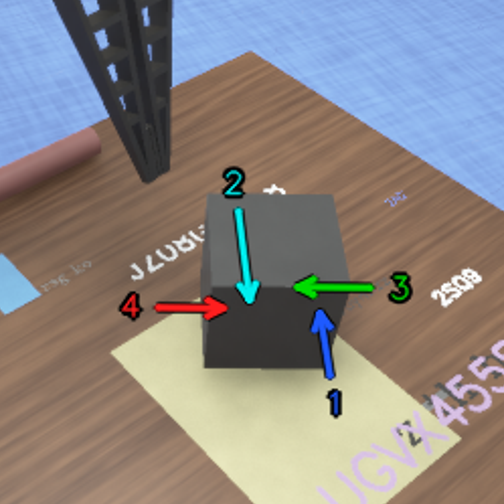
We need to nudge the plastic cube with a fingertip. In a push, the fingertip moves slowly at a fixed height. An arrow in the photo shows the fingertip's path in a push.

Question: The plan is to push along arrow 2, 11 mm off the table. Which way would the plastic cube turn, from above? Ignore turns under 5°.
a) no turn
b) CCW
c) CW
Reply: b
